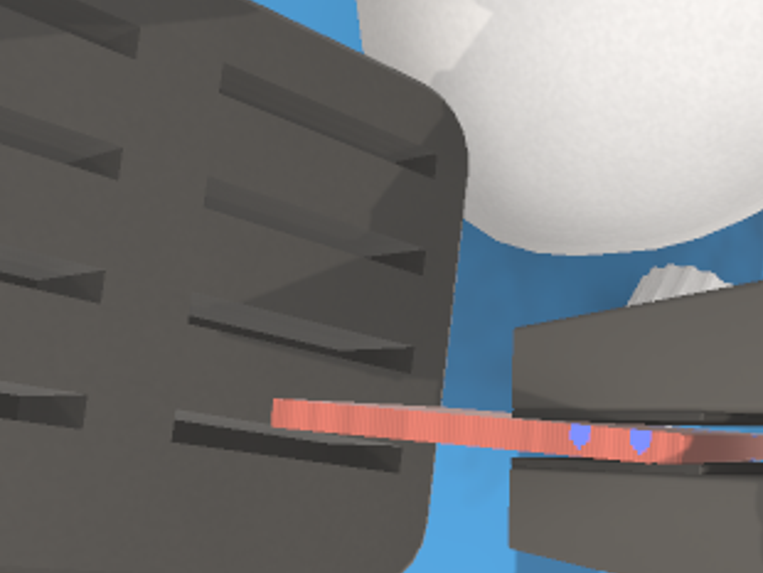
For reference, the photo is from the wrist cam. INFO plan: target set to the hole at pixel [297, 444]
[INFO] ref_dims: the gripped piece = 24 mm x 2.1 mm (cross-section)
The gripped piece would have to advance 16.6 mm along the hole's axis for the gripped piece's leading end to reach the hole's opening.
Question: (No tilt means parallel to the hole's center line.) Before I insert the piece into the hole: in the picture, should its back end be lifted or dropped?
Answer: Lifted

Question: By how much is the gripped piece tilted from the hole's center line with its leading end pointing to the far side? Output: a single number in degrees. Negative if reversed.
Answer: -19

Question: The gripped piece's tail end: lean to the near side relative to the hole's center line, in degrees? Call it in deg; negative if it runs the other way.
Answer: -19

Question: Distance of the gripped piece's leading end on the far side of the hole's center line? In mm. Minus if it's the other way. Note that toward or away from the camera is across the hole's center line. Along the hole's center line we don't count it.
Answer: -4.6

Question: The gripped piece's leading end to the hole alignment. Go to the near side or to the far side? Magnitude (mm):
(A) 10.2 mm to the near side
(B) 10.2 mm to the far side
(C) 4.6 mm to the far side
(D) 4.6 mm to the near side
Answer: C

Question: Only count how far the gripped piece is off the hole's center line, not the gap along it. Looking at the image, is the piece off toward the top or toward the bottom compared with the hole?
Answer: It's off toward the top of the image.

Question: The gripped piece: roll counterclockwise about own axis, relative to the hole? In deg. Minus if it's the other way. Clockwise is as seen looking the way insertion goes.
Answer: 7

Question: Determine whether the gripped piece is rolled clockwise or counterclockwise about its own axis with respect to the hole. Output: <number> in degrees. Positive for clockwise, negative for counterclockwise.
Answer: -7
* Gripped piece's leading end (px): (365, 415)
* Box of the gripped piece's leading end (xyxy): [269, 398, 441, 429]
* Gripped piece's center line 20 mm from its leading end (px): (585, 435)
